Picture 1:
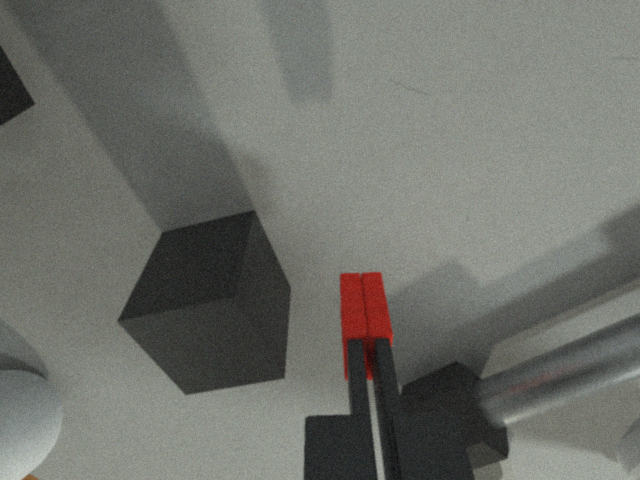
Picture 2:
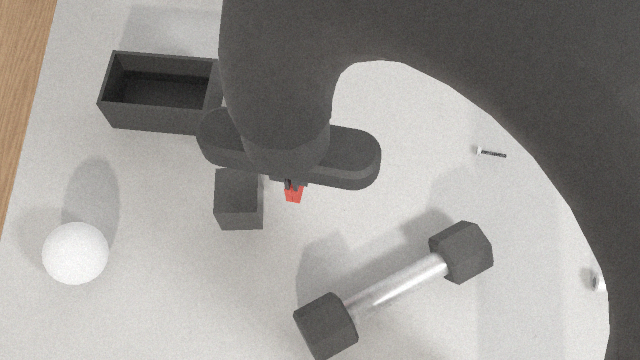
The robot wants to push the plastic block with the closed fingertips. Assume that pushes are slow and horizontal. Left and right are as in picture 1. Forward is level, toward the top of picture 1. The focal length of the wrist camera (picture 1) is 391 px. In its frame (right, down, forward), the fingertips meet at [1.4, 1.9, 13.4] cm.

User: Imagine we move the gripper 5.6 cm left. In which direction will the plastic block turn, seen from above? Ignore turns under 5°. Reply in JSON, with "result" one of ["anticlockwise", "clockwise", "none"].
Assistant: {"result": "anticlockwise"}

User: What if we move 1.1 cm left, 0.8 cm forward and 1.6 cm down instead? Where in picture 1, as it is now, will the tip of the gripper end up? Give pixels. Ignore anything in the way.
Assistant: [326, 247]

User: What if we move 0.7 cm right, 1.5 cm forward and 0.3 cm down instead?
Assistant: [383, 257]

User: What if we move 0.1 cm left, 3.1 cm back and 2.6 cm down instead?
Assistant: [347, 299]

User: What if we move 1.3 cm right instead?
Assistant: [396, 296]
